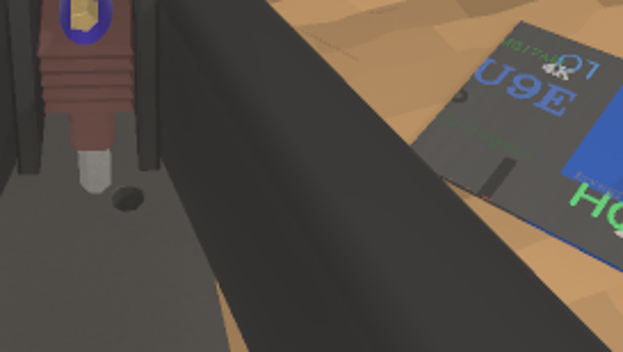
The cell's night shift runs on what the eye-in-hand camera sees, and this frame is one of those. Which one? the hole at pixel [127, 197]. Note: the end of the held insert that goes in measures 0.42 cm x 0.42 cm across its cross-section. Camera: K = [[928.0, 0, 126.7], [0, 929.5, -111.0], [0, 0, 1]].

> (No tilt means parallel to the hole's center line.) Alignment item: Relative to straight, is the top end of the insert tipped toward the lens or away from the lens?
The top end is tipped 10° toward the lens.
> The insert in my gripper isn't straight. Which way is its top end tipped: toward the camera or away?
Toward the camera.
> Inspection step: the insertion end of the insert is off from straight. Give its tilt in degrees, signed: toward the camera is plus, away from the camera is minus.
-10°
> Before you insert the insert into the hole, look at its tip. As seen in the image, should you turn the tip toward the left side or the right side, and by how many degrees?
The right side, 5 degrees
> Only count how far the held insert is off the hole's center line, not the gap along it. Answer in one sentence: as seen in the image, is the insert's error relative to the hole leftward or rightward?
Its error is leftward.
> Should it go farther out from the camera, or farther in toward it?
Farther out from the camera, 8 mm.
